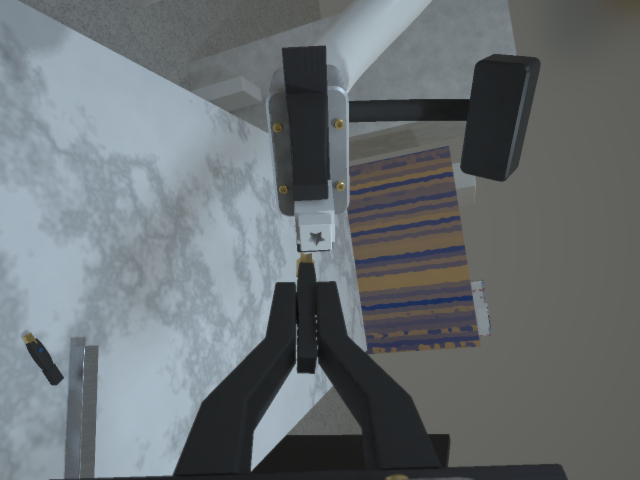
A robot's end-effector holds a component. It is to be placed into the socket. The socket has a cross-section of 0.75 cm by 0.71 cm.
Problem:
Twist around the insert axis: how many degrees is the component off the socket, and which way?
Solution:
8°, clockwise
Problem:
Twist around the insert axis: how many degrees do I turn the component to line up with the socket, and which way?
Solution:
8°, counterclockwise
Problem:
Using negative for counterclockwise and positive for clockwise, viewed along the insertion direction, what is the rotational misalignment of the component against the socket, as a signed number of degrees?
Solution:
+8°
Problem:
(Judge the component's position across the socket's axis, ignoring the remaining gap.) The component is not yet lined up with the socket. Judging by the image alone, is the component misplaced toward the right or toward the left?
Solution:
Toward the left
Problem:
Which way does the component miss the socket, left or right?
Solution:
left
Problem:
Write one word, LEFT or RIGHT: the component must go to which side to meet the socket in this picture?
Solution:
RIGHT
